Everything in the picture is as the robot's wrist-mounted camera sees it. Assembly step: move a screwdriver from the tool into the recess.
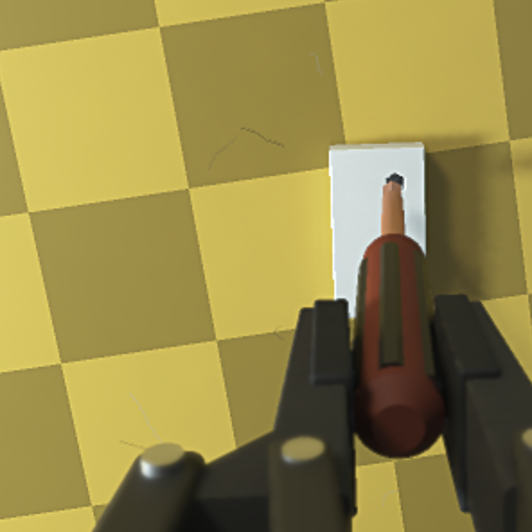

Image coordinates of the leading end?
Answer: (392, 190)
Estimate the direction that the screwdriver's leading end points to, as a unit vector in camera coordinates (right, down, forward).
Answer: [0.04, -0.21, 0.98]
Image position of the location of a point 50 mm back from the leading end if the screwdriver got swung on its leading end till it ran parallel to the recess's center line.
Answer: (409, 243)
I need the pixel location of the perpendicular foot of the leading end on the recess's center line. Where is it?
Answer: (397, 189)
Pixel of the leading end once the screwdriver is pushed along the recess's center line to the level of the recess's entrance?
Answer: (390, 184)
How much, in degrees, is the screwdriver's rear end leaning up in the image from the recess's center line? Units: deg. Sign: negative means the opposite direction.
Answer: -3
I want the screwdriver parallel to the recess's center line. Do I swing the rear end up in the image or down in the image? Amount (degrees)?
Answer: up, 3 deg
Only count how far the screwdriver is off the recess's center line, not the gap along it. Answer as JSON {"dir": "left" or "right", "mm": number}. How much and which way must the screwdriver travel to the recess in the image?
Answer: {"dir": "right", "mm": 1.5}
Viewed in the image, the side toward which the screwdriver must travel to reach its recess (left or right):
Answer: Right
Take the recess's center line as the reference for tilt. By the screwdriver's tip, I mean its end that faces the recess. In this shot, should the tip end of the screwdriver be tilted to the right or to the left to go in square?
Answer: It should be tilted to the left.
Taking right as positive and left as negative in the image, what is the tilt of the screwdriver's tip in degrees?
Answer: 4°
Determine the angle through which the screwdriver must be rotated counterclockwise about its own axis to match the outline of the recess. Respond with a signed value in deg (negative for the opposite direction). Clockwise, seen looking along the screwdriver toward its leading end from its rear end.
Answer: 0
